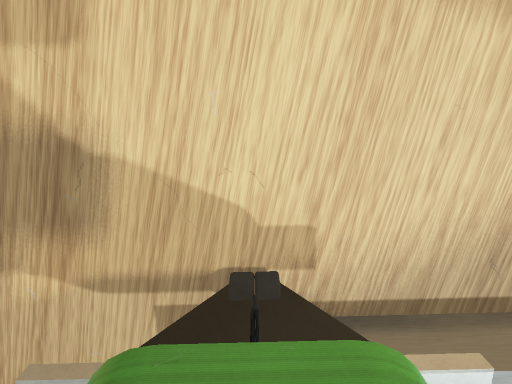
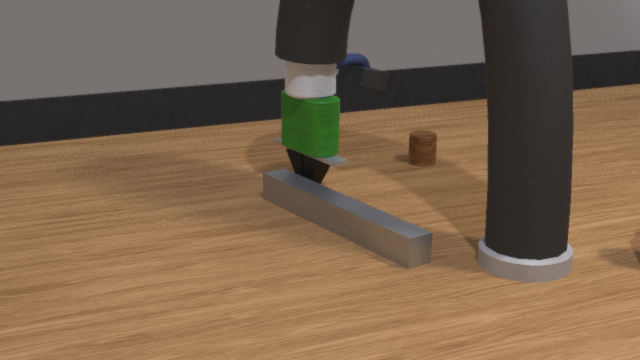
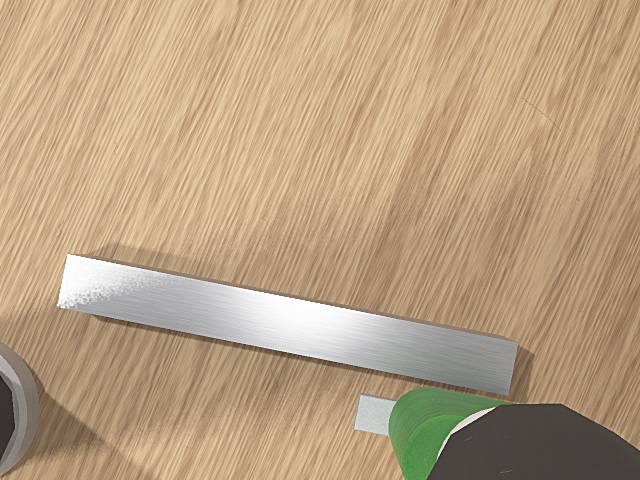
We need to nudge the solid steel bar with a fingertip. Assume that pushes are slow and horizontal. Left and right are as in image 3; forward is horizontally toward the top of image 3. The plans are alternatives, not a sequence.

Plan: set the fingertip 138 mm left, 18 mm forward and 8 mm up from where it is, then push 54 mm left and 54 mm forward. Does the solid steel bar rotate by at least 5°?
Yes

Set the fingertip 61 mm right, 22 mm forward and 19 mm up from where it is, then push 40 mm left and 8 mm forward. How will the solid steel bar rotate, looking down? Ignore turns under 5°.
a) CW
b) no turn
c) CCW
b

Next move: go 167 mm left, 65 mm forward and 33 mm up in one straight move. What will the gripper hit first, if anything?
The solid steel bar

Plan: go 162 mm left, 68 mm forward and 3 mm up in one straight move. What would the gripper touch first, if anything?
The solid steel bar

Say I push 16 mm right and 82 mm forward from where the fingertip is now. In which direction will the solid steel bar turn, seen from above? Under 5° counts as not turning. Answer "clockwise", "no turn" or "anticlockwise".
anticlockwise

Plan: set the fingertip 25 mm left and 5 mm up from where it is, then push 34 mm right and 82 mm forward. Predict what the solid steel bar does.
It slides, and turns counterclockwise by about 30° (seen from above).

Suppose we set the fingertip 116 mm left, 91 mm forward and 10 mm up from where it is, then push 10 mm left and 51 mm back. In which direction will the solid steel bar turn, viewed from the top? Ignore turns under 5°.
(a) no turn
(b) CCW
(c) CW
b

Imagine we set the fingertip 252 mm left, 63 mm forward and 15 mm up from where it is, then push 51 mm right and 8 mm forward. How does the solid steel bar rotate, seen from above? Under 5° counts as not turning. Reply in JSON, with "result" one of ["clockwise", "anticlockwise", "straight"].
{"result": "straight"}

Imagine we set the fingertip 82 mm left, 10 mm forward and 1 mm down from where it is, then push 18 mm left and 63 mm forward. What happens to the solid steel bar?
It slides along with almost no turn.

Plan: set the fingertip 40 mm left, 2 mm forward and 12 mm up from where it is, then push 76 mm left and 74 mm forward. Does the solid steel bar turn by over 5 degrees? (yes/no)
no
